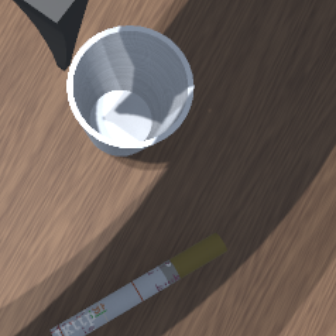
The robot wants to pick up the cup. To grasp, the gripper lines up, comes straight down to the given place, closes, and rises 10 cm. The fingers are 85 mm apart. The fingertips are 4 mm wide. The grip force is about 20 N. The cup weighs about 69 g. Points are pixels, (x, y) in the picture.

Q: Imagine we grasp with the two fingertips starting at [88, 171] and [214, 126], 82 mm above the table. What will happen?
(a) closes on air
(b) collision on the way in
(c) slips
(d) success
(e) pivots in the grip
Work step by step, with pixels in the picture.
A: Way in: clear.
The fingers overlap it by 15 mm from their tips.
They meet a corner or a slope.
That's too steep for friction to hold.
Answer: c
